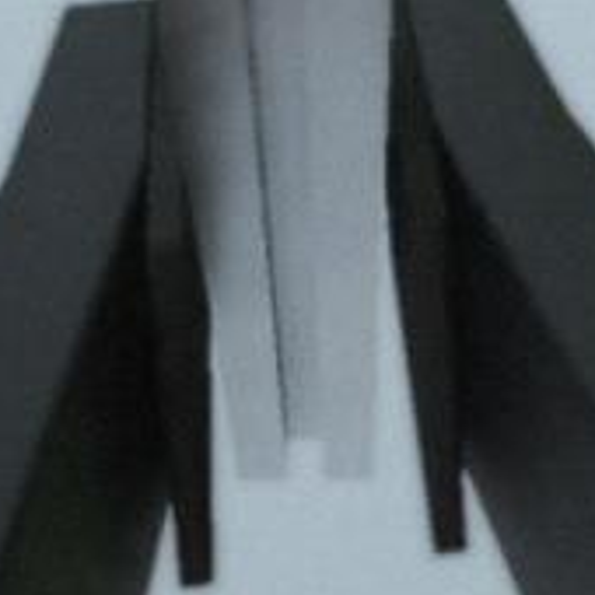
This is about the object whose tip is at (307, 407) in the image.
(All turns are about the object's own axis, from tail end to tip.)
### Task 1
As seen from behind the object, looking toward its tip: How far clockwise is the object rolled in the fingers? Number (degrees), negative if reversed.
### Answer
6
